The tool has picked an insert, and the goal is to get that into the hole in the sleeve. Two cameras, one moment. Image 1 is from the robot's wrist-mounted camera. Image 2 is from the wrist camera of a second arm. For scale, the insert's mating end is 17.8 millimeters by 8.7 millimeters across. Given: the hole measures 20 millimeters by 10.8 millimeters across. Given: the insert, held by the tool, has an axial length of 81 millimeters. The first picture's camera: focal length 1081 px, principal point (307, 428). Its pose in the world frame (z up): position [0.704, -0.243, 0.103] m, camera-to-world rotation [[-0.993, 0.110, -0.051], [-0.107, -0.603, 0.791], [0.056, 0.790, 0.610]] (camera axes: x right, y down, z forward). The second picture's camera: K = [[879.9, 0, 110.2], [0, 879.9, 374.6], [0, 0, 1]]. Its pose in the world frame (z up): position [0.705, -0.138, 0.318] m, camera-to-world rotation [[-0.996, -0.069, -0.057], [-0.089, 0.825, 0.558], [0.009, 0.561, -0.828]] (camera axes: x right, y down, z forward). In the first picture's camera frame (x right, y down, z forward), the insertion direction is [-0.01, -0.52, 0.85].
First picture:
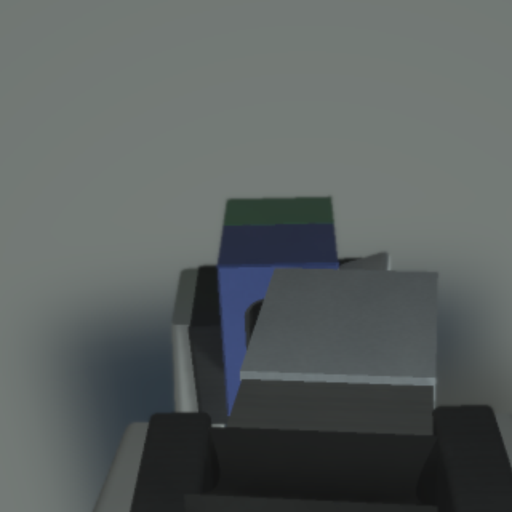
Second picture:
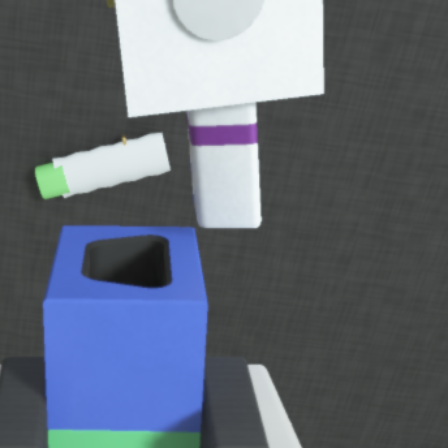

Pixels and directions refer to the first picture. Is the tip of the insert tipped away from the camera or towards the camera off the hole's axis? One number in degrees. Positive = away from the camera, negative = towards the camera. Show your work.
If it were straight, the insert would be seen about 25° from end-on
It's seen about 25° from end-on
Its tail end leans 25 - 25 = 0°
So: 0
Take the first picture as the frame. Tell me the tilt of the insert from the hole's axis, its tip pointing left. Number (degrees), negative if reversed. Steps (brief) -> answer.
Tip at (363, 298)
50 mm back along its center line: (337, 462)
If it were straight, that would be at (386, 459)
The difference has a component of 48.6 px left
At about 7.74 px/mm, that's 48.6 / 7.74 = 6.3 mm
Its tail end leans asin(6.3 / 50) = 7° that way, so its tip points right
So: -7
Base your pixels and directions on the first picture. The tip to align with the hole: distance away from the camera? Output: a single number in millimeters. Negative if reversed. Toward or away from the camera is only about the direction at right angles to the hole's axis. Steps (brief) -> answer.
The first picture: tip at (363, 298), hole at (280, 343)
The second picture: tip at (225, 211), hole at (126, 259)
Let g be the gap along the axis, d the offset away from the first picture's camera, and s the offset to the right in the first picture
s ≈ 14.7 mm
In the first picture it looks -7.7 mm out along the axis: 0.45 g + 0.89 d - 0.08 s = -7.7
In the second picture it looks 7.1 mm out along the axis: 0.94 g - 0.35 d + 0.01 s = 7.1
Solving: g = 3.9 mm, d = -9.3 mm
So: 9.3
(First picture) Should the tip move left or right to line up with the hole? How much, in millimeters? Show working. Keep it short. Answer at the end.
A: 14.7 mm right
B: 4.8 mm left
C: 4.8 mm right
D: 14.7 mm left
Tip at (363, 298), hole at (280, 343)
Gap along the axis ≈ 3.9 mm
Pushed straight in, it lands at (362, 289)
Its miss has a component of 84.5 px right
Scale that way ≈ 5.75 px/mm
Offset = 84.5 / 5.75 = 14.7 mm
So: D
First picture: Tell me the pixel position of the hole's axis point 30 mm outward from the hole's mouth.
(279, 431)
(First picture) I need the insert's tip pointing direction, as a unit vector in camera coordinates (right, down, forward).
[0.11, -0.53, 0.84]
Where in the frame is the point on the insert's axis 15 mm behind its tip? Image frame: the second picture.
(218, 108)
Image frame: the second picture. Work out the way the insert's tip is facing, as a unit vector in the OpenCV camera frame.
[0.12, 0.87, 0.47]
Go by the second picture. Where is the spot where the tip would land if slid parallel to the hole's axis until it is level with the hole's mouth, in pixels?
(223, 237)
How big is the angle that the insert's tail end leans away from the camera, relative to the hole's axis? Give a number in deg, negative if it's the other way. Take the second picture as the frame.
-1
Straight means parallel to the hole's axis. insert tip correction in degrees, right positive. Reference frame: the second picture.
-7
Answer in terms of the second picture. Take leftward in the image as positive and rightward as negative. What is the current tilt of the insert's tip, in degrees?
-7°
